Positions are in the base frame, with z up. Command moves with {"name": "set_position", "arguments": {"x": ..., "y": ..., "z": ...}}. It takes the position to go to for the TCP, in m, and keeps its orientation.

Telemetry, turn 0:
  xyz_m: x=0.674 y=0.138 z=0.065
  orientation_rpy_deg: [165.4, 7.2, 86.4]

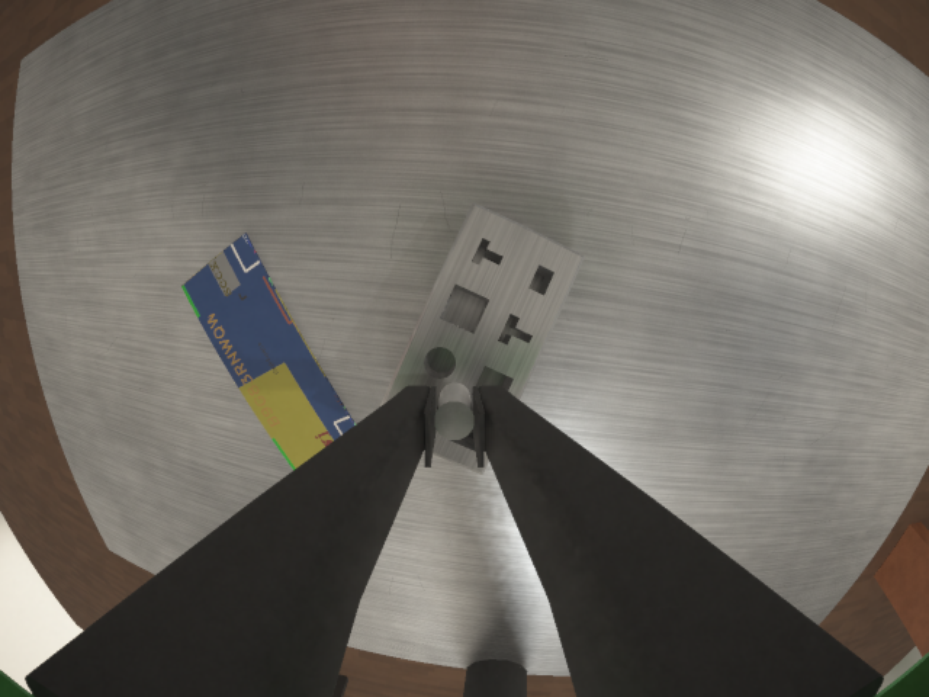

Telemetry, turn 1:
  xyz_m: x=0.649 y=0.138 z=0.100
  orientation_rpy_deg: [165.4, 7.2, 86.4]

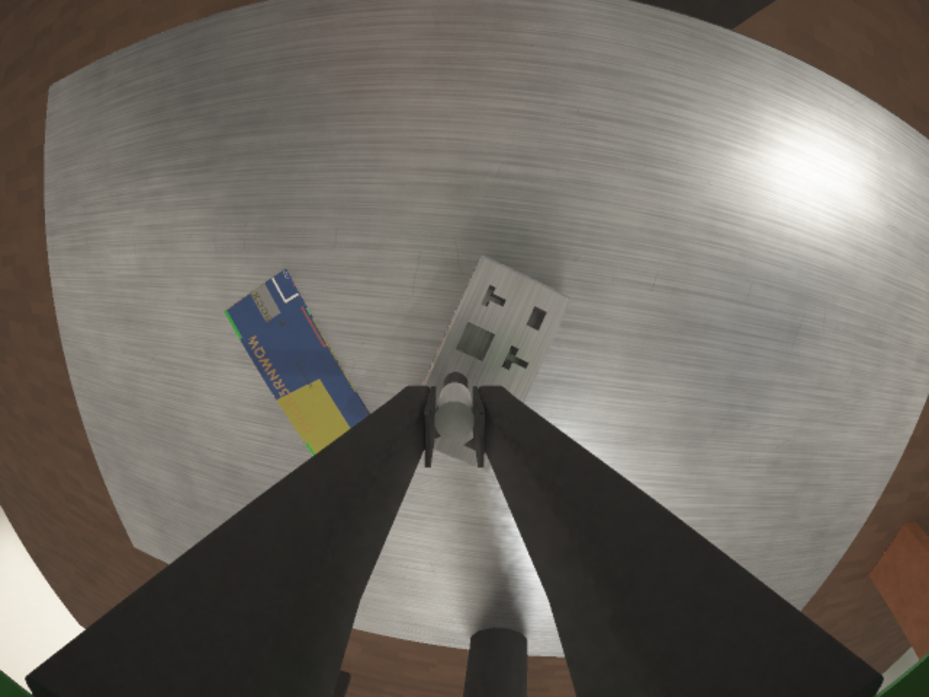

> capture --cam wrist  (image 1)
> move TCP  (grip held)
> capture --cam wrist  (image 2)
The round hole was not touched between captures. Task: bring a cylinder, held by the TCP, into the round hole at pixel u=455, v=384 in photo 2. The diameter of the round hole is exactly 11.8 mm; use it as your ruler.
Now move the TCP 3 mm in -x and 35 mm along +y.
{"name": "set_position", "arguments": {"x": 0.646, "y": 0.173, "z": 0.100}}
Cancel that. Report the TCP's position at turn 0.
x=0.674 y=0.138 z=0.065
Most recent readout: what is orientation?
[165.4, 7.2, 86.4]
